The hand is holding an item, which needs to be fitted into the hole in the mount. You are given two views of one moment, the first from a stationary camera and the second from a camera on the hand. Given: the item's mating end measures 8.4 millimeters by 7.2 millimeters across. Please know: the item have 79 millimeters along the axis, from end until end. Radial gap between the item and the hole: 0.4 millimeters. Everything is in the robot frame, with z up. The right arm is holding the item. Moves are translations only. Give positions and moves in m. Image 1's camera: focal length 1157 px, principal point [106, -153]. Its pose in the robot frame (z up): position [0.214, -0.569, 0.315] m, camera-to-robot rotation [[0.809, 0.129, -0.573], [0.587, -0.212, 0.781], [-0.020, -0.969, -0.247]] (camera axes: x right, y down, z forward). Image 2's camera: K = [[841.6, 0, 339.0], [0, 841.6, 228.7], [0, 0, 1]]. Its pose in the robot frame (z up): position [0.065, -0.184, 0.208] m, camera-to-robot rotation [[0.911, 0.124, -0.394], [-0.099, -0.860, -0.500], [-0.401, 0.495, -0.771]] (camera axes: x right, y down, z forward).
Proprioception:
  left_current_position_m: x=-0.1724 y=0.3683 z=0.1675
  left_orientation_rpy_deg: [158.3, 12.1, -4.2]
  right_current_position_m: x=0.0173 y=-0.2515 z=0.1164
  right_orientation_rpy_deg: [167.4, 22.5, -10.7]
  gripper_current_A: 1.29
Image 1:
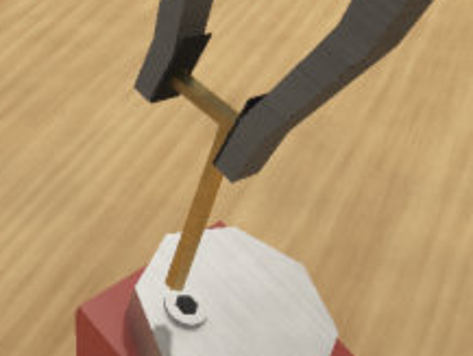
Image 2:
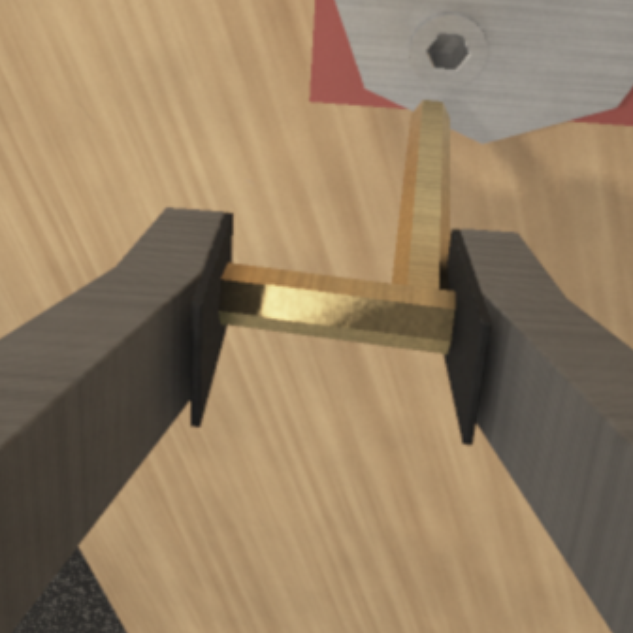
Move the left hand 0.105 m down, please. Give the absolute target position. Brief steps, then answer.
Now at x=-0.1724 y=0.3683 z=0.1675
Move by x=0.0000 y=0.0000 z=-0.1050
x: -0.1724 + 0.0000 = -0.1724
y: 0.3683 + 0.0000 = 0.3683
z: 0.1675 - 0.1050 = 0.0625
Final answer: x=-0.1724 y=0.3683 z=0.0625
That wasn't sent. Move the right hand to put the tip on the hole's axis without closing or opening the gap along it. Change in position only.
x=0.0049 y=0.0081 z=-0.0014
